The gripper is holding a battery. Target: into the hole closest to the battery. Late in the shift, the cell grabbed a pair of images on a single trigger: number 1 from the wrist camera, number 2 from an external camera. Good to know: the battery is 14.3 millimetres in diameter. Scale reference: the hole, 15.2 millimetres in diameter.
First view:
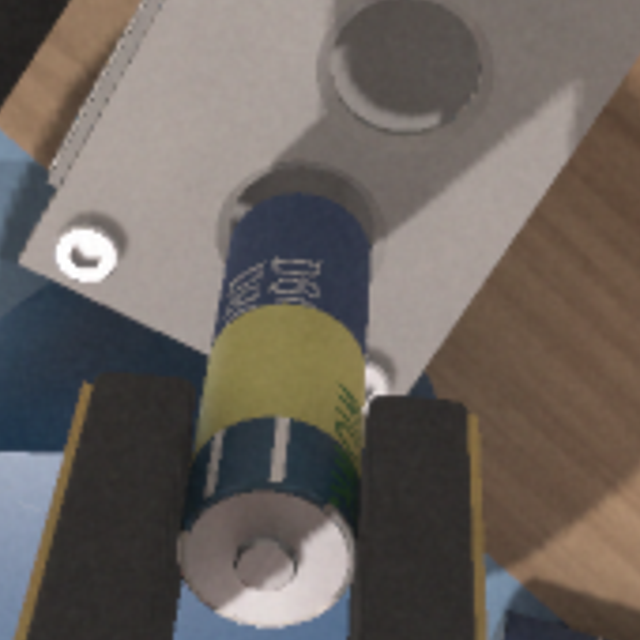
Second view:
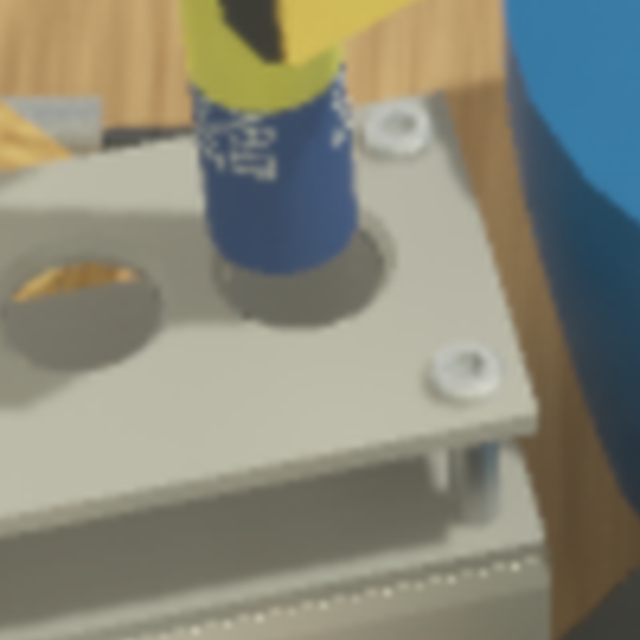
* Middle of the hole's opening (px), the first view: (301, 237)
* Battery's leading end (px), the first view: (299, 254)
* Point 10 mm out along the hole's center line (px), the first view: (296, 285)
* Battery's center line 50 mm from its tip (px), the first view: (266, 558)
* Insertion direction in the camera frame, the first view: [-0.01, -0.48, 0.88]
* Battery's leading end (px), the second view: (283, 221)
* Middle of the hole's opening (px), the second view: (303, 261)
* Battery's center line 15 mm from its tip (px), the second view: (270, 110)
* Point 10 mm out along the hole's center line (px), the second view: (295, 189)
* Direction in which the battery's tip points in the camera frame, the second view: [0.02, 0.68, 0.73]
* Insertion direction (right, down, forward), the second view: [0.02, 0.68, 0.73]
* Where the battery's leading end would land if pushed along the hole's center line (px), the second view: (288, 269)
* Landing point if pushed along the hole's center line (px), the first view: (303, 223)
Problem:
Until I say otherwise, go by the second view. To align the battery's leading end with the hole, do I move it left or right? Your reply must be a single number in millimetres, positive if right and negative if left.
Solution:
1.5
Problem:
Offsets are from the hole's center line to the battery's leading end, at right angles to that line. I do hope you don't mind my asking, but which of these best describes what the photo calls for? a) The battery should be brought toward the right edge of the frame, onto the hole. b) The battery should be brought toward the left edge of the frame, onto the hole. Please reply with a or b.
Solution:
a
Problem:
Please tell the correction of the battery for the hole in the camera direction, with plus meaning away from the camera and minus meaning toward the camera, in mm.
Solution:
+0.8 mm
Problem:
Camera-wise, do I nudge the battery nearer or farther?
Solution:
farther
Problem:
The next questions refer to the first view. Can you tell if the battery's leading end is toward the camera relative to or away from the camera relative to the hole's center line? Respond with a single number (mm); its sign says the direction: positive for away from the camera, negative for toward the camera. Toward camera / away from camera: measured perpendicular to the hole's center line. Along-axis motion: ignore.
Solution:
-1.7
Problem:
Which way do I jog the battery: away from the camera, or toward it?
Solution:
away
